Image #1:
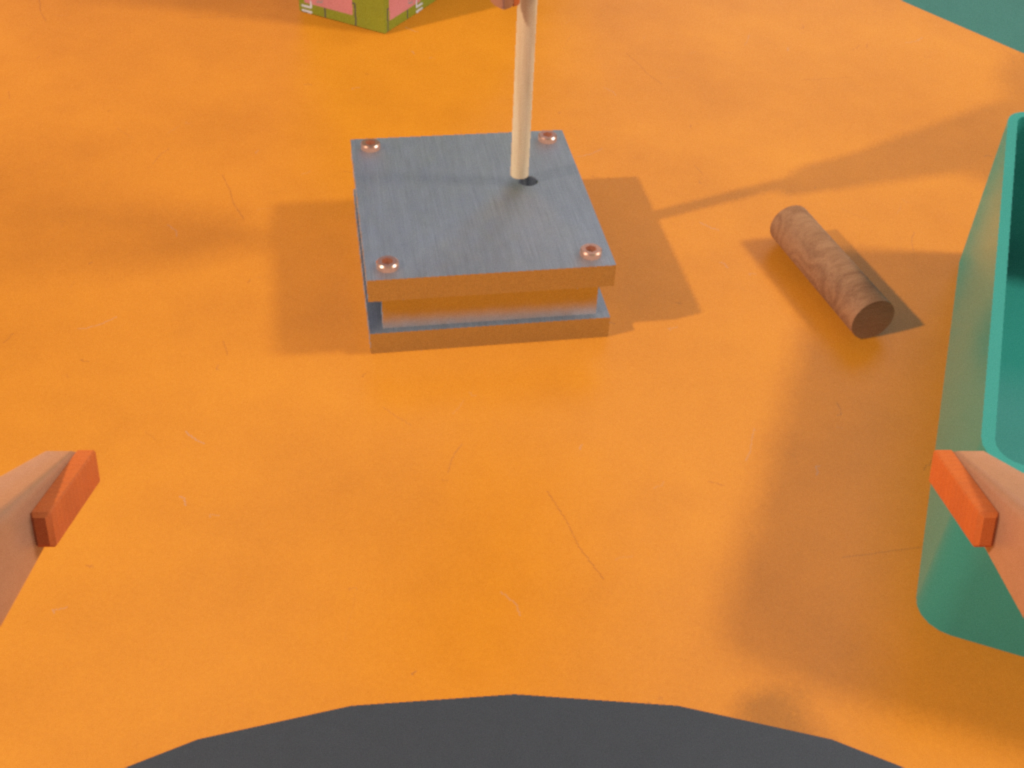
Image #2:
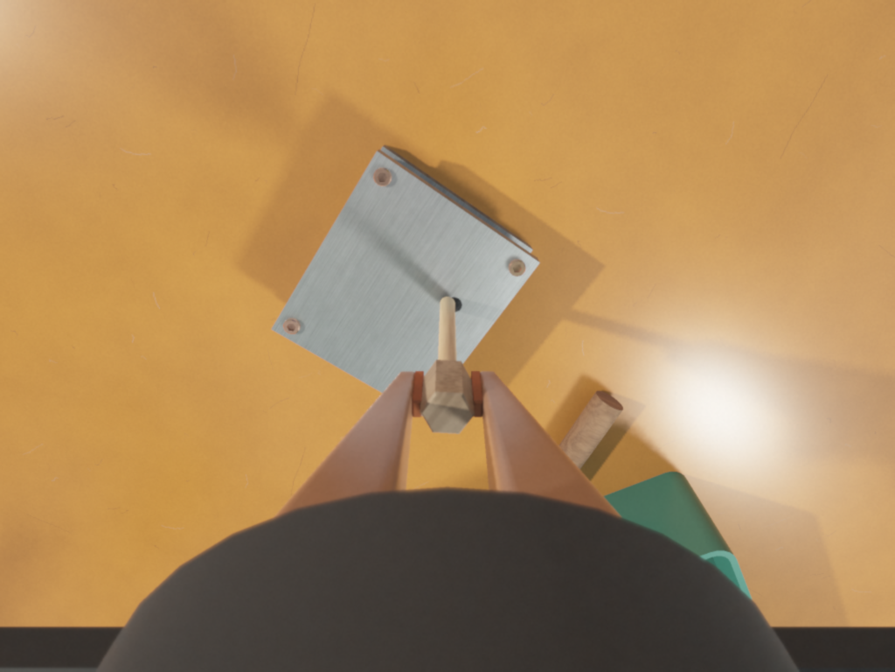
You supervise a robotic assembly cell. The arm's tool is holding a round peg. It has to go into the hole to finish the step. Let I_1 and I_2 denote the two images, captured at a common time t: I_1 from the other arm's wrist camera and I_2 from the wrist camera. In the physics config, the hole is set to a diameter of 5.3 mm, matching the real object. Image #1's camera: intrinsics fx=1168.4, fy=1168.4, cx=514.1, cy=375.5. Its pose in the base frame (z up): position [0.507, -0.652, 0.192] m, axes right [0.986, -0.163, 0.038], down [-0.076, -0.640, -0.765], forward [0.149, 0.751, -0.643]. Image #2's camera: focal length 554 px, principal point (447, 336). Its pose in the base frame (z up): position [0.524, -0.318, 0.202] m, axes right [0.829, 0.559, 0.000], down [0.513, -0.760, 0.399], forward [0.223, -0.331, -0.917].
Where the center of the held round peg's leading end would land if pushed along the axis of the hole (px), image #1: (519, 181)
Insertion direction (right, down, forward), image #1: [-0.04, 0.76, 0.64]
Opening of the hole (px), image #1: (528, 180)
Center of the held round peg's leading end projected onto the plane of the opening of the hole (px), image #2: (447, 301)

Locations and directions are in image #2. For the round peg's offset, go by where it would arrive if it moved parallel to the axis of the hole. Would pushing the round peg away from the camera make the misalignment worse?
No

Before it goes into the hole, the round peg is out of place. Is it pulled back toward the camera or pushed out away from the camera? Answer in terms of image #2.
Pulled back

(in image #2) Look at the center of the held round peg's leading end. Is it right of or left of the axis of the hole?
Left
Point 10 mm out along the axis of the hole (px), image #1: (529, 149)
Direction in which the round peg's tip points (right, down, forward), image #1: [-0.04, 0.76, 0.64]
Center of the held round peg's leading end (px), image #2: (447, 303)
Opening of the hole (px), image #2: (453, 304)
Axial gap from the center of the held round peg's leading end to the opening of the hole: 2 mm
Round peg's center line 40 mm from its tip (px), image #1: (525, 38)
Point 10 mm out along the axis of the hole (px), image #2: (454, 315)
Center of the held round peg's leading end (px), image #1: (519, 174)
